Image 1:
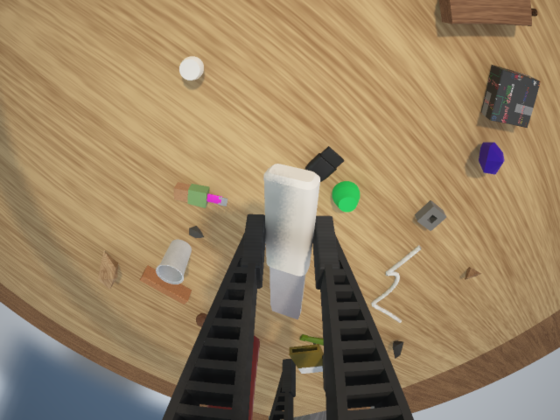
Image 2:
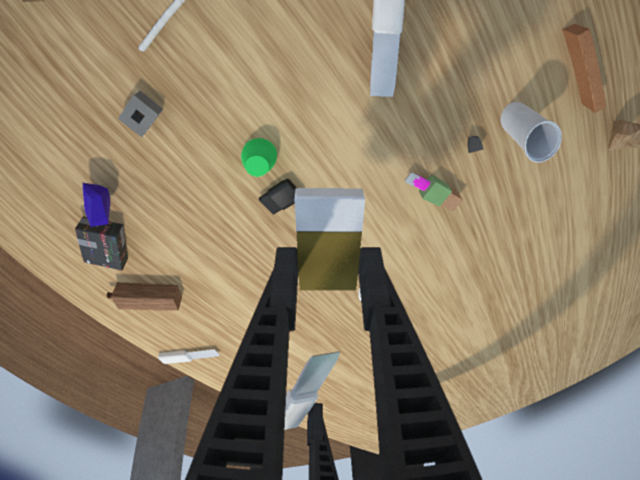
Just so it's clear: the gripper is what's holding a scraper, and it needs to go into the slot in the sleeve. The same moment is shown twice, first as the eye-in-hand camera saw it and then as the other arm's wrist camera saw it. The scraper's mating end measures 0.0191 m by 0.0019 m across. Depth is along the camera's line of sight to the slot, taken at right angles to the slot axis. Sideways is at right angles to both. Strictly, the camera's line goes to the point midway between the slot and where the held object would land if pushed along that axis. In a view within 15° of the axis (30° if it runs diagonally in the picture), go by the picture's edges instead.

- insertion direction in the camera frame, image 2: [0.00, -0.78, -0.63]
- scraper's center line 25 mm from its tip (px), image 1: [286, 293]
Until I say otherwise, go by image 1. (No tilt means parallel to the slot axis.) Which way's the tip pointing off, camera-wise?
Away from the camera.
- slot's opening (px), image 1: [304, 349]
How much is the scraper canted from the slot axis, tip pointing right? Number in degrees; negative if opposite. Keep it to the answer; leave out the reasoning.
-14.4
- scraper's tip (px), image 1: [285, 314]
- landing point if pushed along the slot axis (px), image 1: [304, 349]
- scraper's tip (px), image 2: [326, 353]
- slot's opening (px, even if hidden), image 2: [327, 284]
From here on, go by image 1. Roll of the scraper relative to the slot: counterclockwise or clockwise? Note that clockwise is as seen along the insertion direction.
clockwise
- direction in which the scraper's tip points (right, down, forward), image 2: [0.28, -0.76, -0.58]
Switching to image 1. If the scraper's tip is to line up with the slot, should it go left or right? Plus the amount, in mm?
0 mm
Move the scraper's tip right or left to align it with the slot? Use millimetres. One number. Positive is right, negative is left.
0
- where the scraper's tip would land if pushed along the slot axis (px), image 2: [327, 284]
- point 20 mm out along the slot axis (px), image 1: [298, 338]
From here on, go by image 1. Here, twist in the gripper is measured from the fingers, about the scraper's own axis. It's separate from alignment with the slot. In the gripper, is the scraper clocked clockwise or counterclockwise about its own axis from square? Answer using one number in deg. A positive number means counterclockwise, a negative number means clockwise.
-20.6
